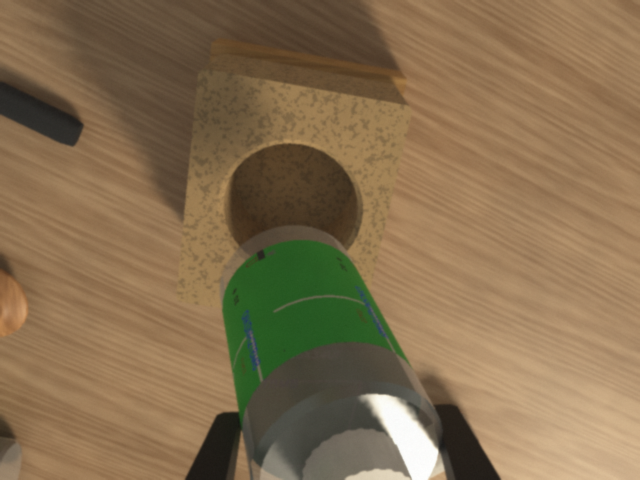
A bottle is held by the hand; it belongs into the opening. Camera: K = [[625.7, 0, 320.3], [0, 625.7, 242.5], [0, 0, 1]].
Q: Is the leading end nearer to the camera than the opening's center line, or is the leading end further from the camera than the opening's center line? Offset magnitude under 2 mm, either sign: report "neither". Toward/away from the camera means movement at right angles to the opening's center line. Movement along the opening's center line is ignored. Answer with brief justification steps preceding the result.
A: Leading end at (287, 284), opening at (290, 210)
Gap along the axis ≈ 36.4 mm
Pushed straight in, it lands at (291, 242)
Its miss has a component of 31.6 px further from the camera
Scale that way ≈ 2.32 px/mm
Offset = 31.6 / 2.32 = 13.6 mm
So: further
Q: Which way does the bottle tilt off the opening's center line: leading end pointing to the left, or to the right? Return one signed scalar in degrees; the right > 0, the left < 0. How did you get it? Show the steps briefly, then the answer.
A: Leading end at (287, 284)
50 mm back along its center line: (319, 375)
If it were straight, that would be at (278, 366)
The difference has a component of 41.6 px to the right
At about 3.57 px/mm, that's 41.6 / 3.57 = 11.7 mm
Its rear end leans asin(11.7 / 50) = 14° that way, so its leading end points to the left
So: -14
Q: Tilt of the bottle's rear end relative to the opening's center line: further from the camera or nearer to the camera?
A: further
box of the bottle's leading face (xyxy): [224, 228, 347, 334]
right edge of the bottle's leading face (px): (346, 283)
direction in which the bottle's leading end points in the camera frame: [-0.23, -0.46, 0.86]
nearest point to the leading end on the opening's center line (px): (286, 248)
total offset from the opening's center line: 13.8 mm
